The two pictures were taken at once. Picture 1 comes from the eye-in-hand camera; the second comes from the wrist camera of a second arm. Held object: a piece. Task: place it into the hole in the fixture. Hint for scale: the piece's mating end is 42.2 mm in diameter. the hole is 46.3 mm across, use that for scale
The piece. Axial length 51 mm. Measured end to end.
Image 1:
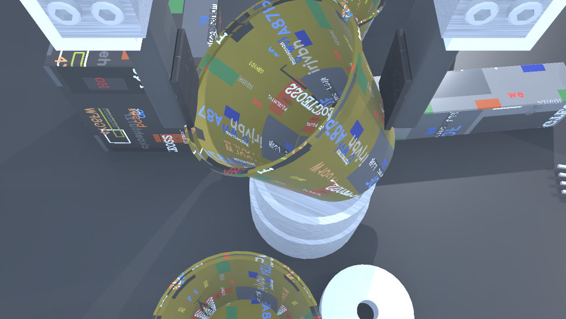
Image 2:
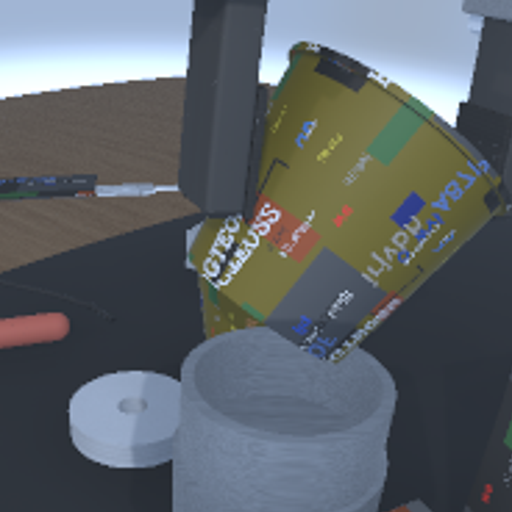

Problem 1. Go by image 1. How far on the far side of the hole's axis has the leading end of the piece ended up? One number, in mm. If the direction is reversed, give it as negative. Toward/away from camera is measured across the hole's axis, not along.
-0.2
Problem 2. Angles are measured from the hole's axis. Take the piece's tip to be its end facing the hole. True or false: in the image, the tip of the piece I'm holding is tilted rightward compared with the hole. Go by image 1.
True
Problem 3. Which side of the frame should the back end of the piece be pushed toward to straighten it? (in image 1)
Right
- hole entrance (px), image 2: (289, 377)
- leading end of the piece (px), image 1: (340, 147)
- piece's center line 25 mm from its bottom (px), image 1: (307, 117)
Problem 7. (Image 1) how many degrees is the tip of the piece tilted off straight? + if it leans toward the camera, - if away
-12°
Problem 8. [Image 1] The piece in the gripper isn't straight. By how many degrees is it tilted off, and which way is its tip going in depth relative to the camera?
12°, tip away from the camera
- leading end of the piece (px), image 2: (264, 306)
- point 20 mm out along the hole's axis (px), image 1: (320, 140)
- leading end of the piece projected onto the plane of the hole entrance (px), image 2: (257, 377)
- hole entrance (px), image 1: (315, 164)
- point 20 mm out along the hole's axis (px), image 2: (298, 303)
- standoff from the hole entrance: 19.0 mm
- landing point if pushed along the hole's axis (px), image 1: (332, 169)
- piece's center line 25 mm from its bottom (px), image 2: (330, 218)
